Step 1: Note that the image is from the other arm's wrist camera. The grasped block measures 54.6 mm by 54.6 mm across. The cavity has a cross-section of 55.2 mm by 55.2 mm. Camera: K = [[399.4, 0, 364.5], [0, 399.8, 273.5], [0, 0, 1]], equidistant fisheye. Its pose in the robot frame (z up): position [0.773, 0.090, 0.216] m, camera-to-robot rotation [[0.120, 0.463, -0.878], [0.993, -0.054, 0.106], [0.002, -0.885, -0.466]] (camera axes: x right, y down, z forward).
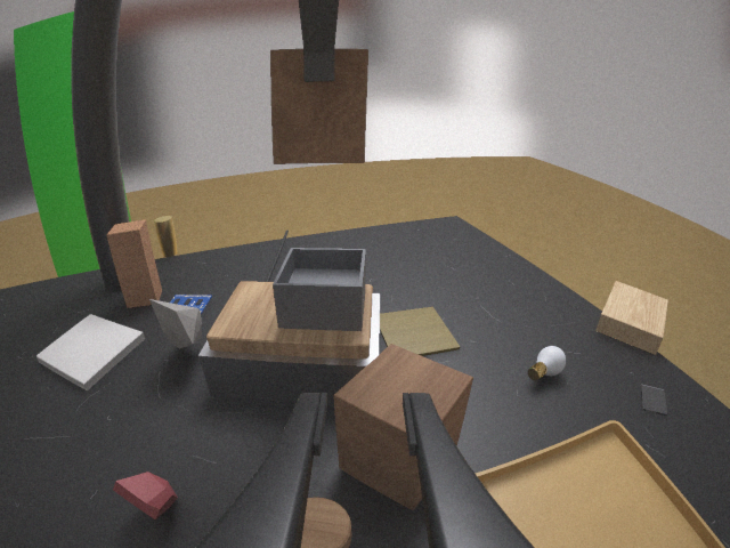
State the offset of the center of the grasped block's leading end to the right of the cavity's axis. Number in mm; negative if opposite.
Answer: 0.8
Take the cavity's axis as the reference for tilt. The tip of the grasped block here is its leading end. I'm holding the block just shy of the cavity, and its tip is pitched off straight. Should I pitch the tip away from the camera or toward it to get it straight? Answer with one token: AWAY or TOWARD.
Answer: TOWARD
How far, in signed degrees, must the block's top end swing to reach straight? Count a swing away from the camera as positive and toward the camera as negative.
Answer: +3°
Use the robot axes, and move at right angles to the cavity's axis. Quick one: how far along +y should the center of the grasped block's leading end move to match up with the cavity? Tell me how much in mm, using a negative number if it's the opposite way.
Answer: -0.8
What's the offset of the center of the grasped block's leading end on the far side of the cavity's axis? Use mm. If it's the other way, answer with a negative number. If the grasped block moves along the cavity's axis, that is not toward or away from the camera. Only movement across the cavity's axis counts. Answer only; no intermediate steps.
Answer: 4.5
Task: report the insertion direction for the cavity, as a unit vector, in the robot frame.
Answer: [0.00, 0.00, -1.00]
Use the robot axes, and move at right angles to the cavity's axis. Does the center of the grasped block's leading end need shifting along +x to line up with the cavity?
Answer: yes
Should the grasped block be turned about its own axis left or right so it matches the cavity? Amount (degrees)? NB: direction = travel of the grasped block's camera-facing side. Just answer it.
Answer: 9° left
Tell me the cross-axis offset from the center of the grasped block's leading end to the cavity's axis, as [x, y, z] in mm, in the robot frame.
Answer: [4.5, -0.8, 0.0]
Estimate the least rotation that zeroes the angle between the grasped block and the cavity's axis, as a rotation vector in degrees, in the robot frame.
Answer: [1, -3, 0]
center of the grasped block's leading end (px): (319, 153)
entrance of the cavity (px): (322, 265)
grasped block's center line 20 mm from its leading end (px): (319, 123)
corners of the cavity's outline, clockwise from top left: (293, 249), (362, 250), (358, 285), (276, 282)
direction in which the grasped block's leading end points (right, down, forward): [-0.03, 0.86, 0.51]
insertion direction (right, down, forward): [0.00, 0.88, 0.47]
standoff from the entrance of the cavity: 80.2 mm
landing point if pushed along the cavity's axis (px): (323, 262)
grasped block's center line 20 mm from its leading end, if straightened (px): (318, 123)
